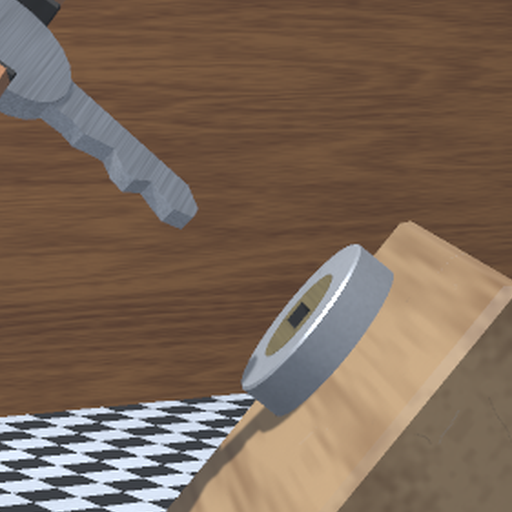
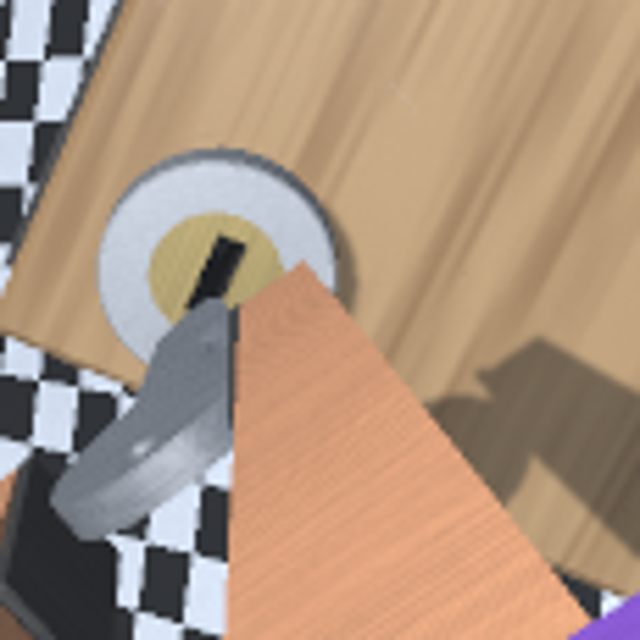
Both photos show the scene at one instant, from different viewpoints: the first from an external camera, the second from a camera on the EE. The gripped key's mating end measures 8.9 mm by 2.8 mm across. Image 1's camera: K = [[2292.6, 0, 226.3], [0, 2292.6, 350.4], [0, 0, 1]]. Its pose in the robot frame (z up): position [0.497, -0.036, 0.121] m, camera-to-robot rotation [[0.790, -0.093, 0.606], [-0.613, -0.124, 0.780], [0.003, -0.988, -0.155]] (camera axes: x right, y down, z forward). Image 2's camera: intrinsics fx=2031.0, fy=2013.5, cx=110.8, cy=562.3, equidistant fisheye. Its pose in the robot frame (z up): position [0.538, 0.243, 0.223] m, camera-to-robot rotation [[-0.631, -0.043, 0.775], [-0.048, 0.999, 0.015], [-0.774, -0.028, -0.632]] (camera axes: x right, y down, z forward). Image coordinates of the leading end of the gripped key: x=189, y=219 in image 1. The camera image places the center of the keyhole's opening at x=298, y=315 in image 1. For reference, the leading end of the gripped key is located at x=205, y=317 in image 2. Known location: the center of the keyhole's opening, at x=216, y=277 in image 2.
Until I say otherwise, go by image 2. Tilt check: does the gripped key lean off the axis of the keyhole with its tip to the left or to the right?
right
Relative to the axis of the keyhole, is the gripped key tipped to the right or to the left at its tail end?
left
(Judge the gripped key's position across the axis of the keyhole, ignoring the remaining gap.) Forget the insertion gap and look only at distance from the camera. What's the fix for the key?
Move it away from the camera.
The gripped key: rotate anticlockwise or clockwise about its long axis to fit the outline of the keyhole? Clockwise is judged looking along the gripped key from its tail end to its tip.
anticlockwise
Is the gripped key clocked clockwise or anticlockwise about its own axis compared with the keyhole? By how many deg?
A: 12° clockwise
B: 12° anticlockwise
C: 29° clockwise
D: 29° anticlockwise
C
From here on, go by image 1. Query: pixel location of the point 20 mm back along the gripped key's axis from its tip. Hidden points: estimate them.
x=82, y=123
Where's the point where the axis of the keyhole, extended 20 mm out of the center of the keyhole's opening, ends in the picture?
x=190, y=228
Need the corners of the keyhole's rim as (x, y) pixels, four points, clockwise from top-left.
x=302, y=301, x=310, y=310, x=295, y=329, x=287, y=320
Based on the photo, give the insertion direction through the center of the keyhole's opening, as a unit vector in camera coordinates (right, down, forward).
[0.77, 0.61, 0.17]
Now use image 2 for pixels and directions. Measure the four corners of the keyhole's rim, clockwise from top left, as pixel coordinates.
x=219, y=232, x=248, y=245, x=213, y=320, x=184, y=308
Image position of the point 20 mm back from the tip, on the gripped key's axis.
x=183, y=381
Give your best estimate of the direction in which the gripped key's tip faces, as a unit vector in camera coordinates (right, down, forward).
[0.14, -0.41, 0.90]
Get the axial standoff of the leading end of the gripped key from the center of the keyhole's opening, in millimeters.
21.1
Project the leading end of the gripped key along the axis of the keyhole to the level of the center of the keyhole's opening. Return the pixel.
x=215, y=256
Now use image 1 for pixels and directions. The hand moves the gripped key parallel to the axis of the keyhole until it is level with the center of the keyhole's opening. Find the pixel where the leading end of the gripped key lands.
x=305, y=311
